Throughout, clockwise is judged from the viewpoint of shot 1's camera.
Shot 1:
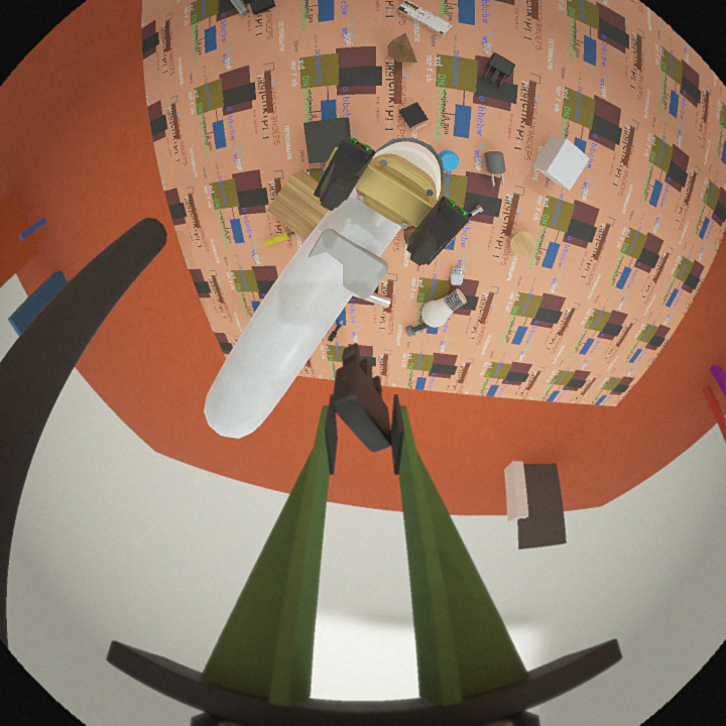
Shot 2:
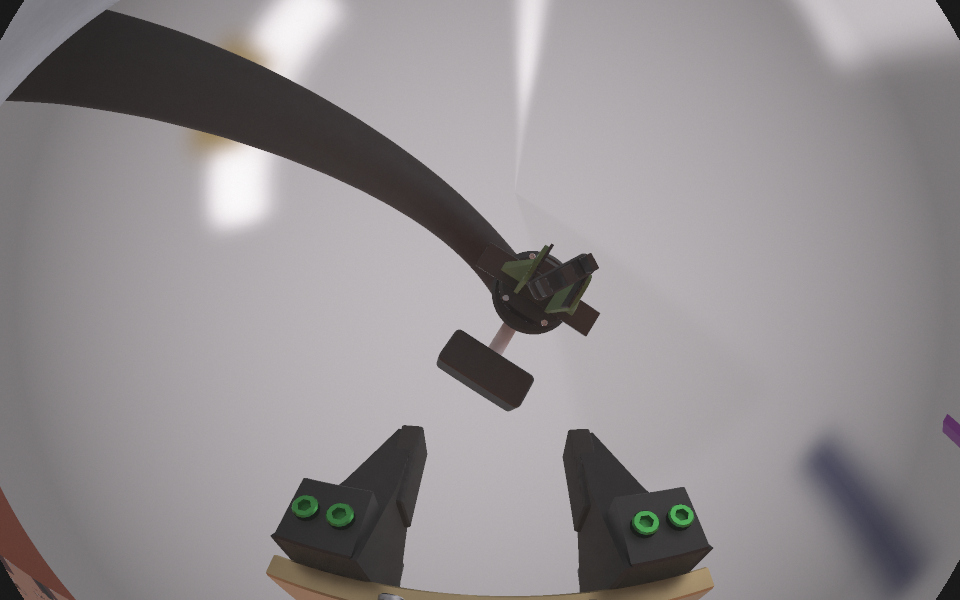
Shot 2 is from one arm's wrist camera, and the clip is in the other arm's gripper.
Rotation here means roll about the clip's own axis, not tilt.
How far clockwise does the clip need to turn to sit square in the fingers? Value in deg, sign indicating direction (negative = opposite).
30
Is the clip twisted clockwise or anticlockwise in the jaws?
Anticlockwise
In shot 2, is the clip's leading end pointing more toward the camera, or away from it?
Toward
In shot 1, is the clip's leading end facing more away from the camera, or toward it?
Away
